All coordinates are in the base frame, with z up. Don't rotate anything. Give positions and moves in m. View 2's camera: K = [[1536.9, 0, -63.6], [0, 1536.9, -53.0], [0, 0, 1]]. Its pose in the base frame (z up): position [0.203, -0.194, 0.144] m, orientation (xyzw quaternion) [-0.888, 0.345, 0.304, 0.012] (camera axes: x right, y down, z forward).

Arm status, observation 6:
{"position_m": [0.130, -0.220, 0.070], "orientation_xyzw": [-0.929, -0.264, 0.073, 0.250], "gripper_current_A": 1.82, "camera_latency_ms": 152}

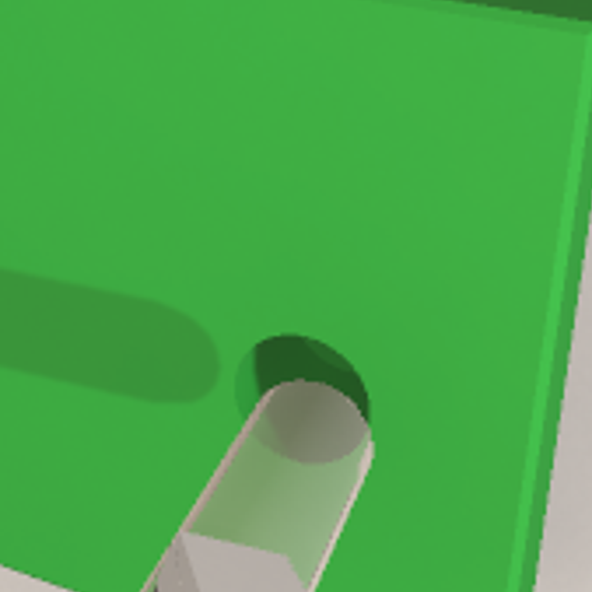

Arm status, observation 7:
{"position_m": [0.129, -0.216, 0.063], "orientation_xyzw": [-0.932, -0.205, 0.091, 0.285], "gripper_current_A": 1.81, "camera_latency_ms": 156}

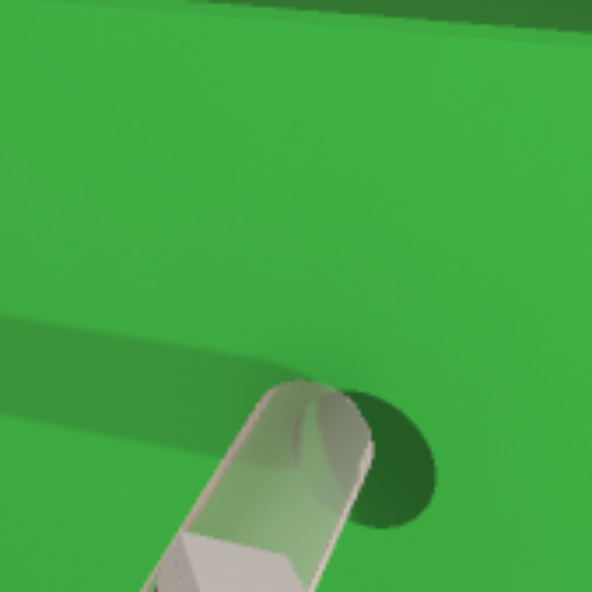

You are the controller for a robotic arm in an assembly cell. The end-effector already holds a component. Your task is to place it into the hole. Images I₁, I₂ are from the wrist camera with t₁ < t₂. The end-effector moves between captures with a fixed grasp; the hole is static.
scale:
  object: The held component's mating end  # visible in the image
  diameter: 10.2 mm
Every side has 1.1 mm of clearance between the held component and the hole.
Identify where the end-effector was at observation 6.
[0.130, -0.220, 0.070]
